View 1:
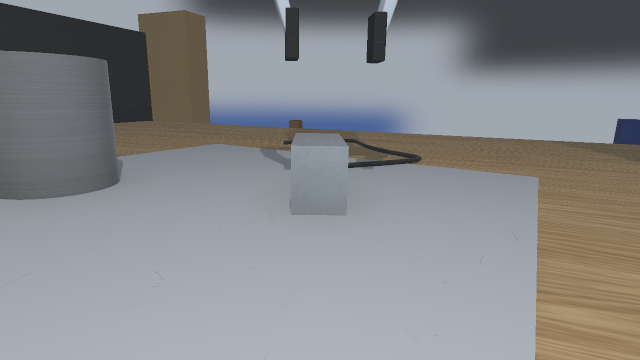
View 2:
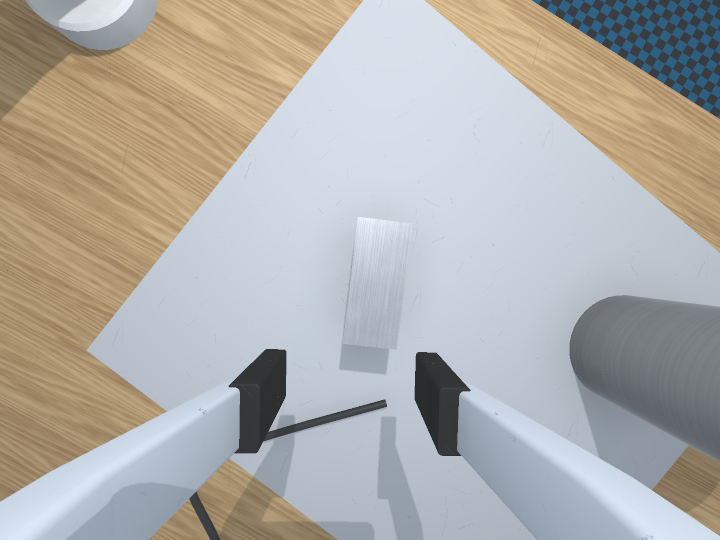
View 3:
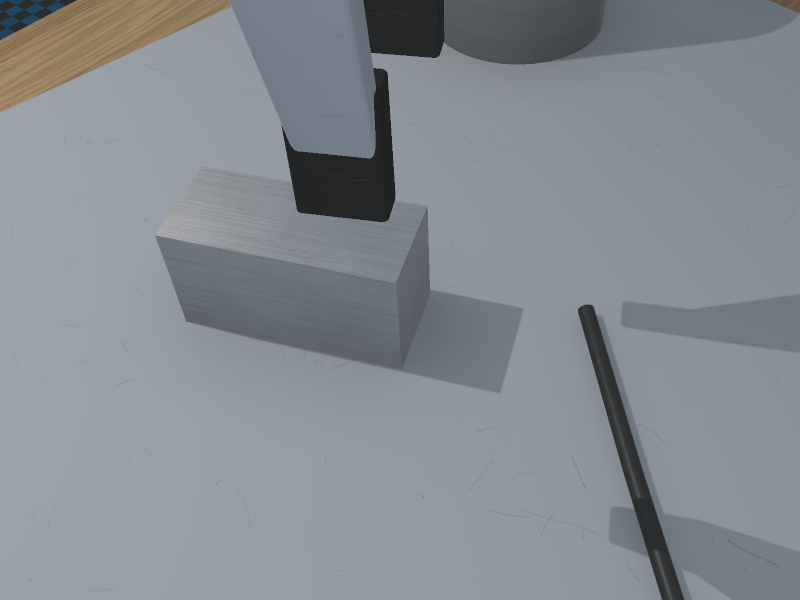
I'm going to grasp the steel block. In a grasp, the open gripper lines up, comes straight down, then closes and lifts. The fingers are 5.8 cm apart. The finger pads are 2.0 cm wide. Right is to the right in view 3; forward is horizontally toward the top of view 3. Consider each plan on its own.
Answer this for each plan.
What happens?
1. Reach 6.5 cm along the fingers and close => A finger hits the steel block on the way in.
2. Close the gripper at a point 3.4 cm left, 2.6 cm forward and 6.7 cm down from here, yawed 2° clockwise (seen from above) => It's held firmly, and lifts cleanly.
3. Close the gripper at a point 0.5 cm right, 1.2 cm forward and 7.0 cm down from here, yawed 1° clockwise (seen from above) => It swings in the fingers, since they grip too far from its center of mass.
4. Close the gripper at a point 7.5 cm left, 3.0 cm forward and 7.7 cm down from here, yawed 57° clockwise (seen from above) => A finger hits the steel block on the way in.
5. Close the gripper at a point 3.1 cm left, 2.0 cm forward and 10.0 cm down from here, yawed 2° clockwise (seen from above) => It's held firmly, and lifts cleanly.
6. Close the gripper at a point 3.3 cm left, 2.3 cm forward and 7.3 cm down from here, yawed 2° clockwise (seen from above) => It's held firmly, and lifts cleanly.
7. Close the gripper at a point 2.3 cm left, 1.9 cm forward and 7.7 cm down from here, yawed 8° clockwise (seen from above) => It's held firmly, and lifts cleanly.
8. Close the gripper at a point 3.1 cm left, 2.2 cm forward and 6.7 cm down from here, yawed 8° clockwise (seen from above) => It's held firmly, and lifts cleanly.
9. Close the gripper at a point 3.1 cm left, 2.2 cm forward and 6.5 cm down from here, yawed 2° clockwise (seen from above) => It's held firmly, and lifts cleanly.
